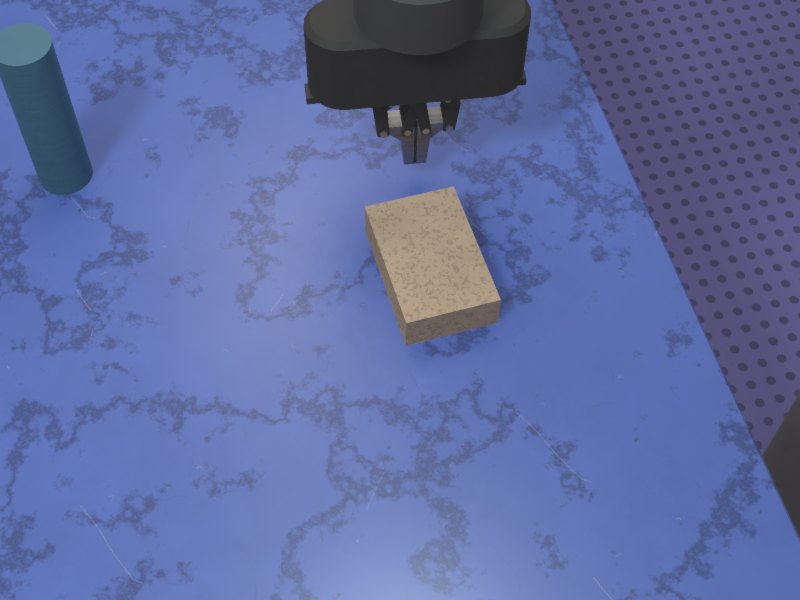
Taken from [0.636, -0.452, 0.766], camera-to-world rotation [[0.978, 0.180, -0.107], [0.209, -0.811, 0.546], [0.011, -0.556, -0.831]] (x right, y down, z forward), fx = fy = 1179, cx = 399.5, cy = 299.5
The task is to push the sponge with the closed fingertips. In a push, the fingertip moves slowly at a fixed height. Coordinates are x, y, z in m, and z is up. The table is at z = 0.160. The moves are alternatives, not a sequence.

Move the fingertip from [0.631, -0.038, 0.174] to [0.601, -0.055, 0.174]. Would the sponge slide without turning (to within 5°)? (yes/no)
no

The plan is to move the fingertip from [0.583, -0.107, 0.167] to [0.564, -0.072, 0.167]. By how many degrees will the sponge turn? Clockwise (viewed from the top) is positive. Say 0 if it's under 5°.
12

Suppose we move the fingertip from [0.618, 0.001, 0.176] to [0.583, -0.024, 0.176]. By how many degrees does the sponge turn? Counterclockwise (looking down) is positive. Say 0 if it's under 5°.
0

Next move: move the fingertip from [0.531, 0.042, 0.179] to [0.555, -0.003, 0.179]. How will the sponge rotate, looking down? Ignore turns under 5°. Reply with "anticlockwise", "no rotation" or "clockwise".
no rotation
